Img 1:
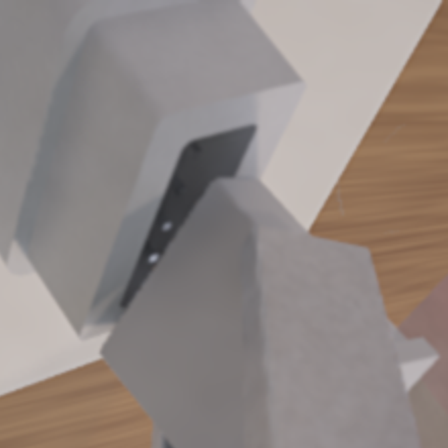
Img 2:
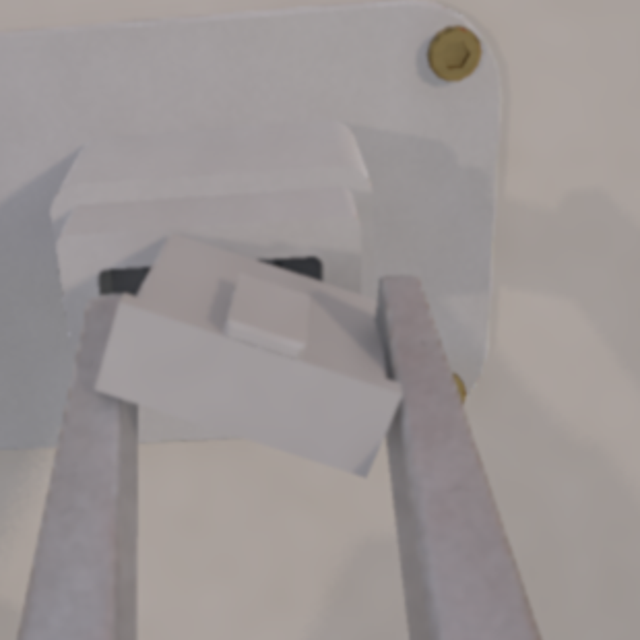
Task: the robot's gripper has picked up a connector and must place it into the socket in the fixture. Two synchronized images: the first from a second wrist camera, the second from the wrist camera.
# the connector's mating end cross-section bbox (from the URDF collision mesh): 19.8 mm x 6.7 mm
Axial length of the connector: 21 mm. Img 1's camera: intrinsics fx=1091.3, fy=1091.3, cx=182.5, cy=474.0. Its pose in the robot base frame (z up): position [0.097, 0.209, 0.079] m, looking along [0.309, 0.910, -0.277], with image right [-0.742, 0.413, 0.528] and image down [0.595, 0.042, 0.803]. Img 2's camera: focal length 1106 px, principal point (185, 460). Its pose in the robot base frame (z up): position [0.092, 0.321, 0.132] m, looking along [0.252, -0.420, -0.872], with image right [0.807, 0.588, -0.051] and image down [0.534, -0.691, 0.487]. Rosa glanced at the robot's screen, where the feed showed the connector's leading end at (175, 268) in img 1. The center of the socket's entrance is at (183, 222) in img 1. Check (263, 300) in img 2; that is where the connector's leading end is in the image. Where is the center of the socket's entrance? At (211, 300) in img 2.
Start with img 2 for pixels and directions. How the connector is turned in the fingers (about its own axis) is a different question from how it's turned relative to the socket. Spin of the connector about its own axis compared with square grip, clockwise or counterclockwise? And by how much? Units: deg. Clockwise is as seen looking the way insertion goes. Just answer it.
Clockwise, 21 degrees

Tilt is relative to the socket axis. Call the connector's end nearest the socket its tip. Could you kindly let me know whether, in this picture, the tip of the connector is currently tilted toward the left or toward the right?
The tip is tilted toward the right.

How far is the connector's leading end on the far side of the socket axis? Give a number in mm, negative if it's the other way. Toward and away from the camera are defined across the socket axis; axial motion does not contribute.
-1

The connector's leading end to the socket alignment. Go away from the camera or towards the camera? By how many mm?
Away, 1 mm

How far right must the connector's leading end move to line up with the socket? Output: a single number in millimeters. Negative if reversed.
-5

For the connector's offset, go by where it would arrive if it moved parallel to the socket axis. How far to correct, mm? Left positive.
5 mm

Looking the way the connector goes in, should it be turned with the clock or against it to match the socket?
Against it

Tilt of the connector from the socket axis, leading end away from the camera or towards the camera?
Away

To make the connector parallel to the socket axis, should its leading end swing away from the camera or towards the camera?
Towards

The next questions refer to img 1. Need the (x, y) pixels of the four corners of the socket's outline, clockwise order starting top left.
(184, 141), (260, 121), (182, 287), (117, 310)

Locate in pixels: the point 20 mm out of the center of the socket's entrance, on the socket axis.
(320, 414)

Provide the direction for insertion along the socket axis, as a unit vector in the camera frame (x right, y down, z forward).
[-0.53, -0.80, 0.28]

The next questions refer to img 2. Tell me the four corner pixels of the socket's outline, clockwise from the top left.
(96, 269), (322, 255), (324, 331), (105, 344)

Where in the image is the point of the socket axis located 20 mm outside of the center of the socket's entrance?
(203, 396)

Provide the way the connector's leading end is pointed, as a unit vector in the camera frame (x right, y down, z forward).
[0.12, -0.44, 0.89]

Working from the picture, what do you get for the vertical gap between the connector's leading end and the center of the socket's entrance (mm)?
1 mm

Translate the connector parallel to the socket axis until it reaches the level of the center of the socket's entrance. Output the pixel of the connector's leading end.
(263, 296)

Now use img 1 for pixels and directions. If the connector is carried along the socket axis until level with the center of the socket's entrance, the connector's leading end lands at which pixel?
(169, 259)

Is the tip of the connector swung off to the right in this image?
No.

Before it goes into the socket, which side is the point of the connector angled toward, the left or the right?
It's angled toward the left.

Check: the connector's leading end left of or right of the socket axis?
Left

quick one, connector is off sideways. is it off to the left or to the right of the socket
to the left

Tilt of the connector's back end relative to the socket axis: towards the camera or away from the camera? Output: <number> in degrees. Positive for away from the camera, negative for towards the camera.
-1
